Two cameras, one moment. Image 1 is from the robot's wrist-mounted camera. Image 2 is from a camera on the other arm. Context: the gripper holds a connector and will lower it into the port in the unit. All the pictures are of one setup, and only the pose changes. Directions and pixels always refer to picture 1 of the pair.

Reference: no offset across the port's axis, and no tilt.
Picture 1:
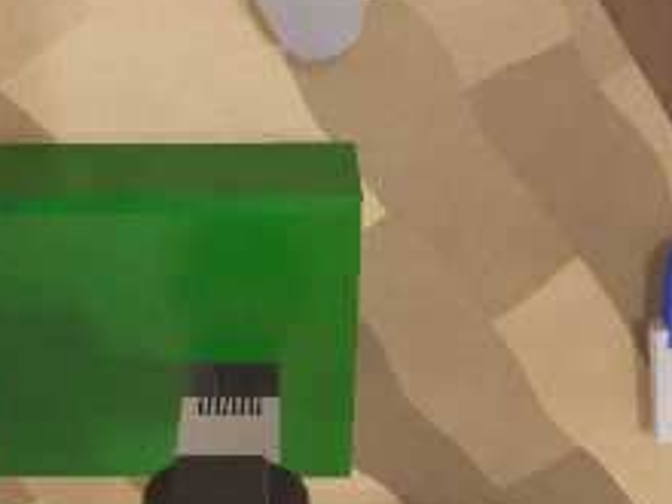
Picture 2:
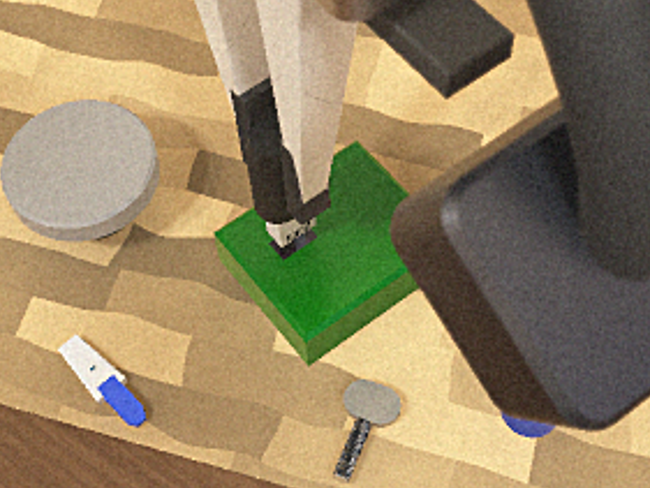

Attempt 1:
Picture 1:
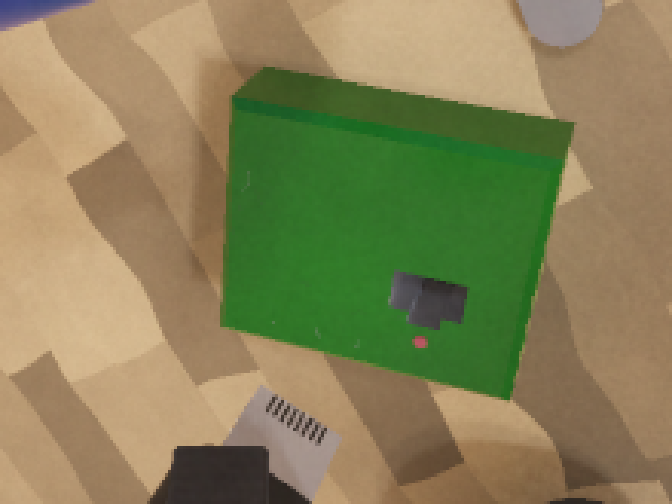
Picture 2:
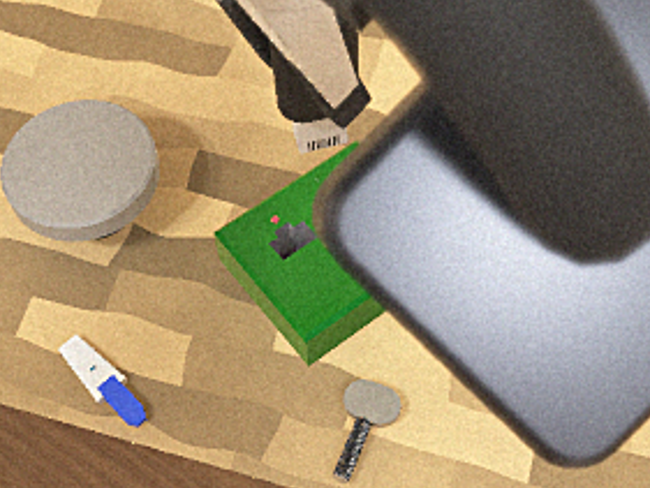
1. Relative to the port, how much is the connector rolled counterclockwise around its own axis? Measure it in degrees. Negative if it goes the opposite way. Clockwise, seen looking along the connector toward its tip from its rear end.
-23
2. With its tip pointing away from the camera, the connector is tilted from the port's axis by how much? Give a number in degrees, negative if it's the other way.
0
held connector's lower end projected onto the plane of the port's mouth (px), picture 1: x=384, y=257

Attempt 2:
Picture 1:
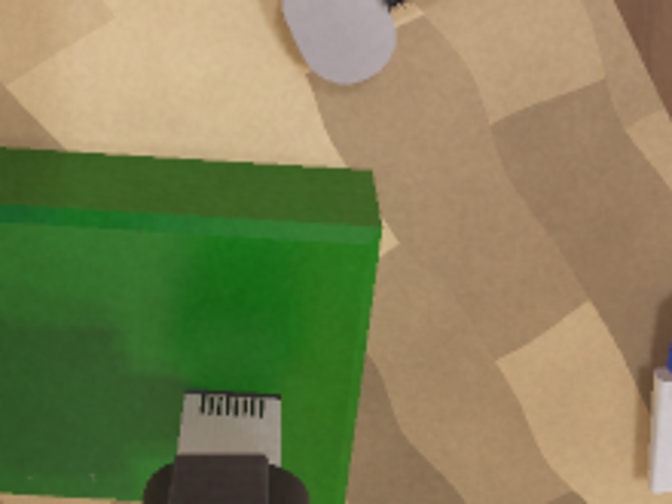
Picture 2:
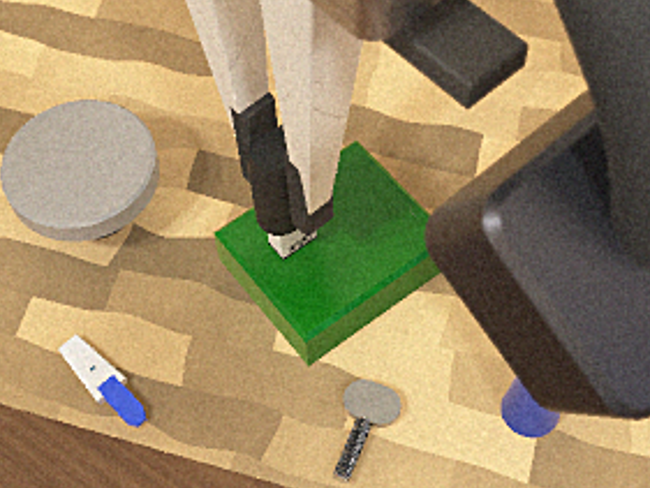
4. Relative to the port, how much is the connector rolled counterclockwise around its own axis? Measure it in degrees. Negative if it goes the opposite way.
0
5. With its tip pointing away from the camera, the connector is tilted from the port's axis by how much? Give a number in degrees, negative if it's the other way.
0
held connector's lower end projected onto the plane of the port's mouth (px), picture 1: x=231, y=413

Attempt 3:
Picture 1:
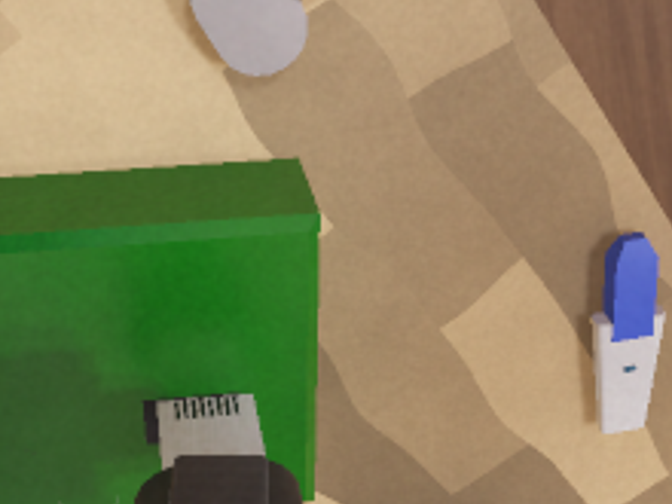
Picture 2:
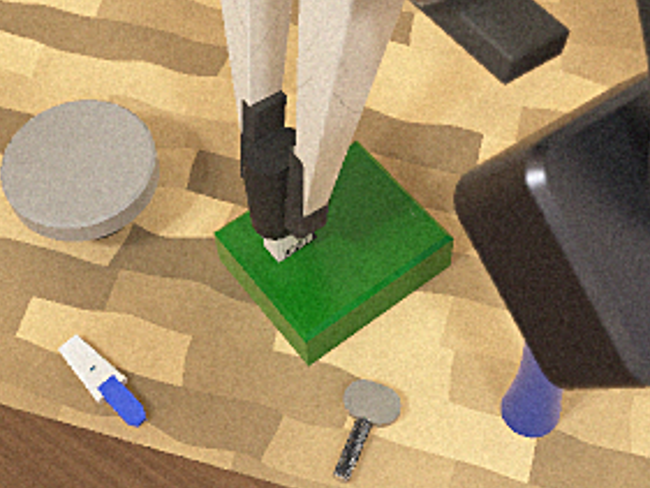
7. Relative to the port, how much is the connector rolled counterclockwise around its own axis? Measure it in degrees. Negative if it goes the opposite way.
0
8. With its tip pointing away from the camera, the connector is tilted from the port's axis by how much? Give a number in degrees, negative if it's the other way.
0
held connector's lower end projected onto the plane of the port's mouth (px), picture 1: x=205, y=417
